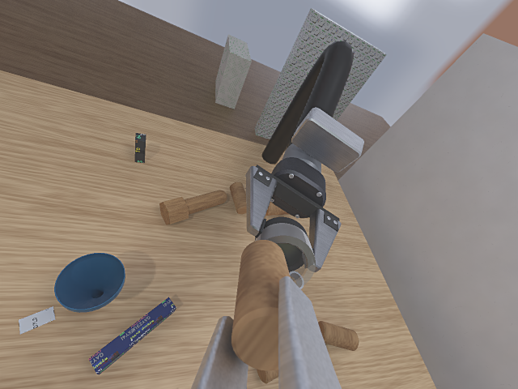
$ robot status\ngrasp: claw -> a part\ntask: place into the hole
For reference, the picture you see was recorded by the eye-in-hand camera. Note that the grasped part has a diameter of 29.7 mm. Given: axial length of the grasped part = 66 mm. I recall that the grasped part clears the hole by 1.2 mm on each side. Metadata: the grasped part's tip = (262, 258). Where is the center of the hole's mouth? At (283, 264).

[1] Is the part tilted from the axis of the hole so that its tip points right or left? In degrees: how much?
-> Left, 5°
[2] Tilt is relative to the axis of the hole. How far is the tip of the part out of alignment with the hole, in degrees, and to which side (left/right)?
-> 5 degrees, left
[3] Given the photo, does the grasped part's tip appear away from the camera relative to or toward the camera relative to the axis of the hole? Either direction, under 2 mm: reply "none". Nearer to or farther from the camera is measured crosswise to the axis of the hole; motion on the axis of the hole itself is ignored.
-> Toward
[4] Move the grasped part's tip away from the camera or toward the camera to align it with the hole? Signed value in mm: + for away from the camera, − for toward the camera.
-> 6.3
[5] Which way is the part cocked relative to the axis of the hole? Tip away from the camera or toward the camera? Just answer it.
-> Away
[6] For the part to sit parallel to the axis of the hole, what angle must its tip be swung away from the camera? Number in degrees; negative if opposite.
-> -4
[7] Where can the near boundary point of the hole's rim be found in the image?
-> (283, 244)
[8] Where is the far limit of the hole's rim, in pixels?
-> (283, 283)
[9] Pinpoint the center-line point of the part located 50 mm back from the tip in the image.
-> (266, 313)
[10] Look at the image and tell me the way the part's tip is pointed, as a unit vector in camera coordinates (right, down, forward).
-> [-0.02, -0.21, 0.98]
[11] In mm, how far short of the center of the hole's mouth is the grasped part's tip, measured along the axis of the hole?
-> 2.8 mm
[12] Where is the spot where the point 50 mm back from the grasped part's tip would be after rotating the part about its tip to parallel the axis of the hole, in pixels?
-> (258, 319)
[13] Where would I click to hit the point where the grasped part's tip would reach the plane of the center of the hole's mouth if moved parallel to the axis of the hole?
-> (262, 256)
